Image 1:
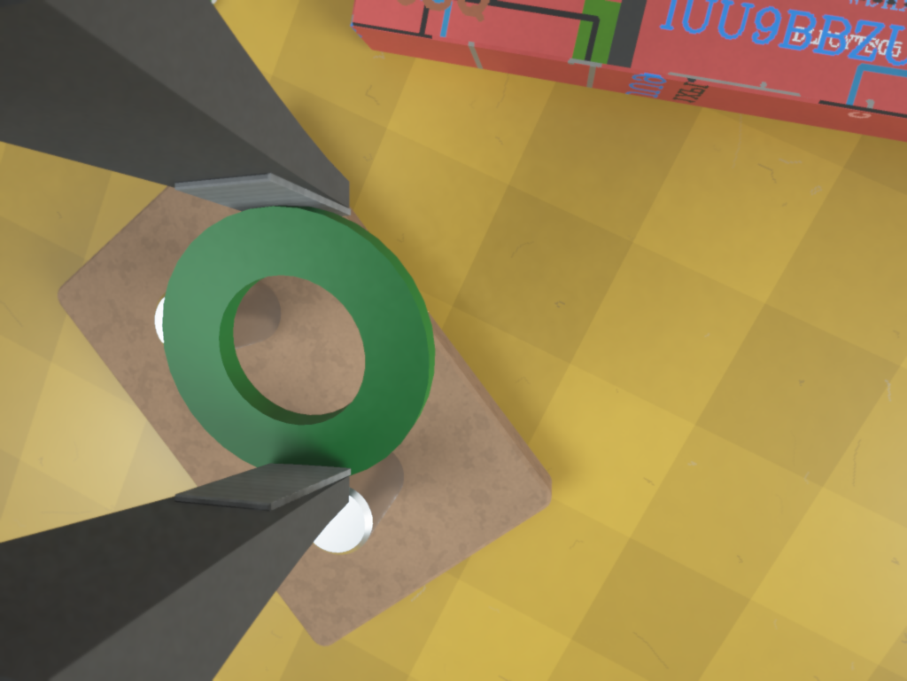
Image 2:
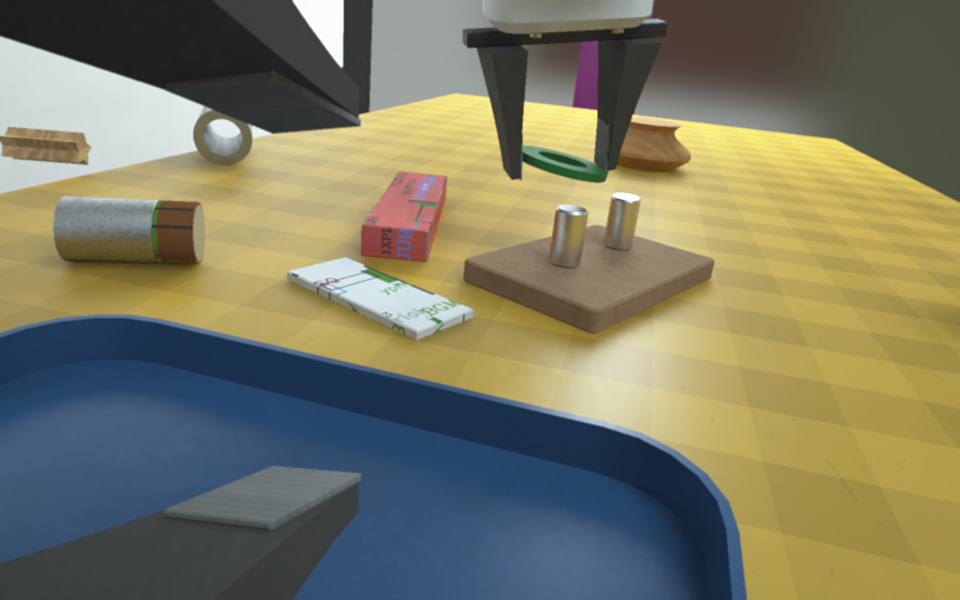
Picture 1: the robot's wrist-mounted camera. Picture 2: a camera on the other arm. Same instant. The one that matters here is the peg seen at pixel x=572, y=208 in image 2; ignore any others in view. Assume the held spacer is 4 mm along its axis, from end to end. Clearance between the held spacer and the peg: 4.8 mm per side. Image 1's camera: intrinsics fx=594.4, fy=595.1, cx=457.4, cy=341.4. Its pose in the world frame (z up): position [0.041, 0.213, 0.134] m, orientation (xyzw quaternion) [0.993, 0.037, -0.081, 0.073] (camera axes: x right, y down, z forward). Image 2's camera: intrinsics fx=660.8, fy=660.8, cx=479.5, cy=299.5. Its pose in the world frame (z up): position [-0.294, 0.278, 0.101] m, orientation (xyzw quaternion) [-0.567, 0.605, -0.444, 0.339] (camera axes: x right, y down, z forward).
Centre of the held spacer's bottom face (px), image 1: (302, 345)
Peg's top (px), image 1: (185, 323)
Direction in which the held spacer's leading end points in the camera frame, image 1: [0.20, -0.29, 0.94]
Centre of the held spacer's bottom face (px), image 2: (560, 167)
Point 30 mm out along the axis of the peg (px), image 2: (583, 137)
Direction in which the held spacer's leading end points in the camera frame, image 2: [-0.25, 0.90, 0.37]
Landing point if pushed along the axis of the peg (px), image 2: (557, 192)
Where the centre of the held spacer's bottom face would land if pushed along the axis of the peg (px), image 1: (330, 335)

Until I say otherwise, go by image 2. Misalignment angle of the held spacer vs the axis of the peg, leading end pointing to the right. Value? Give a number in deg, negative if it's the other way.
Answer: -8.8

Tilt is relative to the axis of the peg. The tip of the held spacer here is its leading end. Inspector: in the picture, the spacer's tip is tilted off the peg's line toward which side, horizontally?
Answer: Left

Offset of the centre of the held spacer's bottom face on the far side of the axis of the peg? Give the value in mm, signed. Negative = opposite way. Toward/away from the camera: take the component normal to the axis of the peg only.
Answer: 26.9

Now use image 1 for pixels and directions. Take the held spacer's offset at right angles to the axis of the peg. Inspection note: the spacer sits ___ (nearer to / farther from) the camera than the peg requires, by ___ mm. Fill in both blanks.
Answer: Nearer to, 26.8 mm
